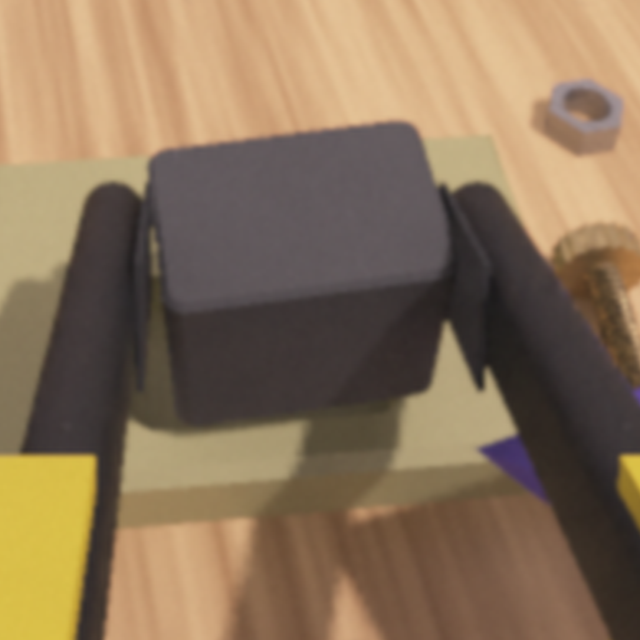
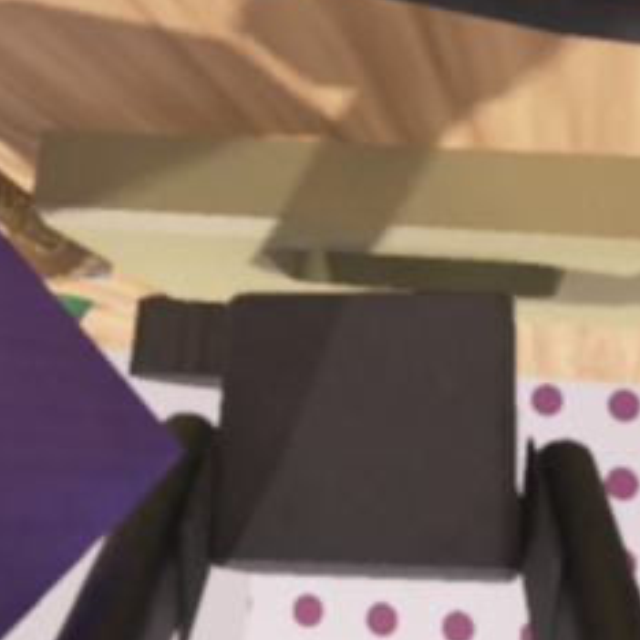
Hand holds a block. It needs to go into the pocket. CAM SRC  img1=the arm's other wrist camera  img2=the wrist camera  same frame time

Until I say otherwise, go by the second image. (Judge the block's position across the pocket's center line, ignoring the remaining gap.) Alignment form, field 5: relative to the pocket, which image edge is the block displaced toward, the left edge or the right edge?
Left edge
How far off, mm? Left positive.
4.7 mm
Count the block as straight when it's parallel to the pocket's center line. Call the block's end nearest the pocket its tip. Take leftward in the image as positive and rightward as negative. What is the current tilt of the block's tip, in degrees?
3°
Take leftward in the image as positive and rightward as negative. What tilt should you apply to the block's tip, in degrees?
-3°
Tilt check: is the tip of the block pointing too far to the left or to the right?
left
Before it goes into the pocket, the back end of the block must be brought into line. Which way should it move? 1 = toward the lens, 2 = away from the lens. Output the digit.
2
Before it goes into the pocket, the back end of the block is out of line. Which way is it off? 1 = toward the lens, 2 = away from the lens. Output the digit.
1
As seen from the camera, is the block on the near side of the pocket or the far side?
near
